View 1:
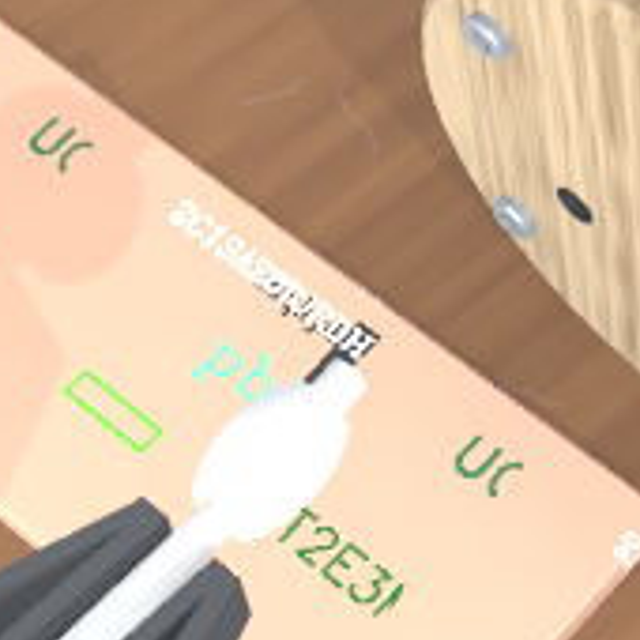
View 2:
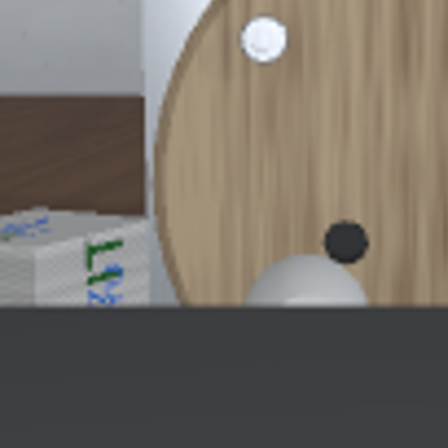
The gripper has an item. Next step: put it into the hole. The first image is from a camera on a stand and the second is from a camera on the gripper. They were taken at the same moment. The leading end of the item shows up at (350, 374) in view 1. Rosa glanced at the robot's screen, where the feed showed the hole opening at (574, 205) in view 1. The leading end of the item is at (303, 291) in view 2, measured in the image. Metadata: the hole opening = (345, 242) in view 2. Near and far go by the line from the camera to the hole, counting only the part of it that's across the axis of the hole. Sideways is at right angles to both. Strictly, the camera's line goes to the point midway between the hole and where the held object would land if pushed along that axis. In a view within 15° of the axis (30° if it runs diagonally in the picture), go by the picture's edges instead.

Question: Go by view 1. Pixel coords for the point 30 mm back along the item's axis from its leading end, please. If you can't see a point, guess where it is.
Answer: (153, 586)
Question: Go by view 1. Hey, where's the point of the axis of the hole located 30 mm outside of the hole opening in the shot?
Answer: (382, 394)
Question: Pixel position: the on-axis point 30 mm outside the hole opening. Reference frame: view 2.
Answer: (343, 296)
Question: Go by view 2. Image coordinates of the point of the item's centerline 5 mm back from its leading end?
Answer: (304, 302)
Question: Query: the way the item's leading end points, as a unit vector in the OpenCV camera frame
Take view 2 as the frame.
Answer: [-0.06, -0.17, 0.98]
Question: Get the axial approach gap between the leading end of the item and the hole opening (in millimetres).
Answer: 30.5 mm
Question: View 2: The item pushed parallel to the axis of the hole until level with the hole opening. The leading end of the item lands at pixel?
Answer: (312, 238)
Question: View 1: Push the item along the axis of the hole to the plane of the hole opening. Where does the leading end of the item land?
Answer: (547, 183)
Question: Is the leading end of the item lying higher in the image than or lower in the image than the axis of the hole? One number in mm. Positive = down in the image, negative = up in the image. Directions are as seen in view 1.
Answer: -3.9
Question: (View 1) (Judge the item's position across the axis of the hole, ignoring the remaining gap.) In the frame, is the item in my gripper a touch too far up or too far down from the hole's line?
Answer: up
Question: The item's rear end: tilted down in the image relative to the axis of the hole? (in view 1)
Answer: yes
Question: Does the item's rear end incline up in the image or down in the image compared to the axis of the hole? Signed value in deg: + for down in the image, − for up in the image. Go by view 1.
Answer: +3
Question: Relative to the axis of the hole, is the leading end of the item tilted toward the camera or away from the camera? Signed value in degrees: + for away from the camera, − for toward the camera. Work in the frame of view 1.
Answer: +1
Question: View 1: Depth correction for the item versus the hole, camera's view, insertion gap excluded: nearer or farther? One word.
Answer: nearer
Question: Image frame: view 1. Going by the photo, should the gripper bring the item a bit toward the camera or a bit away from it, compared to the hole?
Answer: A bit toward the camera, 1.2 mm.
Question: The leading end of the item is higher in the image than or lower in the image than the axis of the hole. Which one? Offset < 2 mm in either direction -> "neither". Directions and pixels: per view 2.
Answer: neither
